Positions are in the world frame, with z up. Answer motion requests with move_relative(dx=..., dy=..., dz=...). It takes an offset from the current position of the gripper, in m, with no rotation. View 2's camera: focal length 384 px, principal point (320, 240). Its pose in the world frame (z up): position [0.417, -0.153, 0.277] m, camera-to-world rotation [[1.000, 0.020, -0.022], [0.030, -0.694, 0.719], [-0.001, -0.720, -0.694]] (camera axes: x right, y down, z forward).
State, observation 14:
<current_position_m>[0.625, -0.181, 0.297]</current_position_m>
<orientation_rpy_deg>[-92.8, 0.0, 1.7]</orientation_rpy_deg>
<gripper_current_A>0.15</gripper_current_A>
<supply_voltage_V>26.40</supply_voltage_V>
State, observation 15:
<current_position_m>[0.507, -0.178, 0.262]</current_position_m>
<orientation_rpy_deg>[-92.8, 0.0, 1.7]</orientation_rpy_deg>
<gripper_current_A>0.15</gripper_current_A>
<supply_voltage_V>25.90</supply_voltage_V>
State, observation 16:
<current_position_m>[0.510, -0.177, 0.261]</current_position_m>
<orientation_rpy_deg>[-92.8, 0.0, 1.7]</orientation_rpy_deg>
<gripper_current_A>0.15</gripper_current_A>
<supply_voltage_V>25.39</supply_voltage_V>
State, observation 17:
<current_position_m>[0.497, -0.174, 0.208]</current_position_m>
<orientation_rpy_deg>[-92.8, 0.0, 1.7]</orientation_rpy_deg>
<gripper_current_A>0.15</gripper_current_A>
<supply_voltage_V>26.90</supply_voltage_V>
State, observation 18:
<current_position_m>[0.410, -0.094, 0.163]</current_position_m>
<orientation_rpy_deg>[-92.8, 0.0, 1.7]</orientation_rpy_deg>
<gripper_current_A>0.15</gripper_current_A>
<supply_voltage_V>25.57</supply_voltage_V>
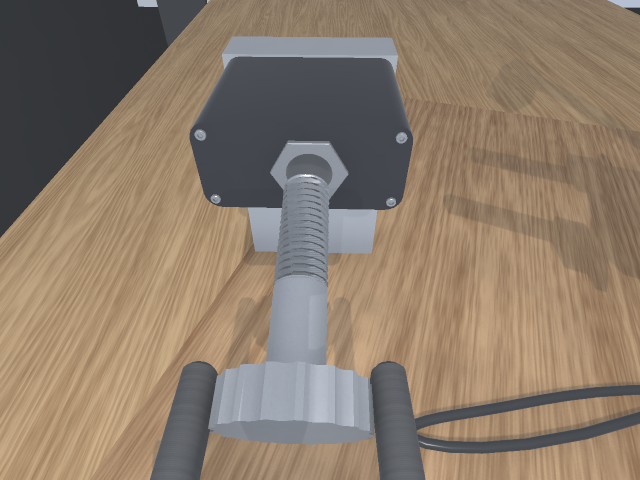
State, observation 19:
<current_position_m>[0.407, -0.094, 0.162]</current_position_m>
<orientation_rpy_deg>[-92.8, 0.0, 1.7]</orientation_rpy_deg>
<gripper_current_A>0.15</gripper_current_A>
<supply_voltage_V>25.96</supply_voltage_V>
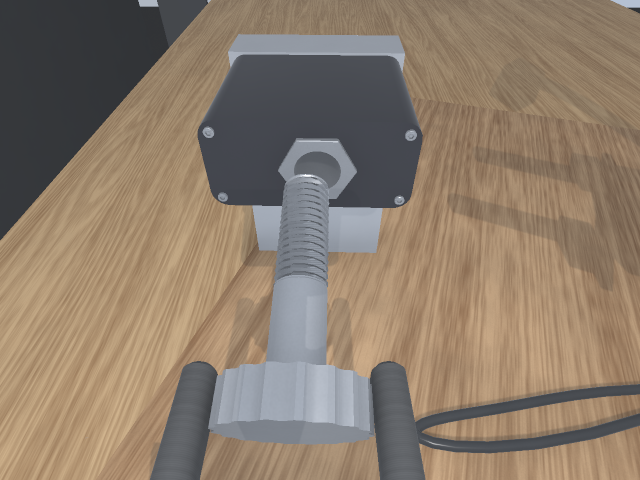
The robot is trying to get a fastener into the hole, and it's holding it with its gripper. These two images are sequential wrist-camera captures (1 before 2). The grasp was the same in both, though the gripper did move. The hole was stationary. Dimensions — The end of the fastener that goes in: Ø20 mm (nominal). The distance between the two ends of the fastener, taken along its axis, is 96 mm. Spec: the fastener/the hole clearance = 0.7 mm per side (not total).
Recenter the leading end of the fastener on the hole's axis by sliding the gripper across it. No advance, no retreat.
move_relative(dx=0.004, dy=0.000, dz=0.000)
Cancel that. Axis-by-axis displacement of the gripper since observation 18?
[-0.003, 0.000, -0.001]
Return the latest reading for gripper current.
0.15 A
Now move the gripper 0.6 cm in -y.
move_relative(dx=0.000, dy=-0.006, dz=0.000)
